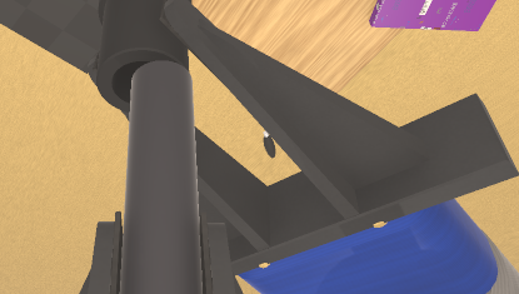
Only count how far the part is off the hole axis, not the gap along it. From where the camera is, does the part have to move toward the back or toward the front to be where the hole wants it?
back

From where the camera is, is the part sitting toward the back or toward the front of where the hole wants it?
front

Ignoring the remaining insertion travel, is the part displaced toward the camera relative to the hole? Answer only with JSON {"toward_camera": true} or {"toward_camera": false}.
{"toward_camera": true}

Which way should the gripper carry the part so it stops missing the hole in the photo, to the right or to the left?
It should carry it to the left.

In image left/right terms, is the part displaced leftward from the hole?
No

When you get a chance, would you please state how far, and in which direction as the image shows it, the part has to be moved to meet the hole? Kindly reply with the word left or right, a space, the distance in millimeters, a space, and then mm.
left 4.1 mm
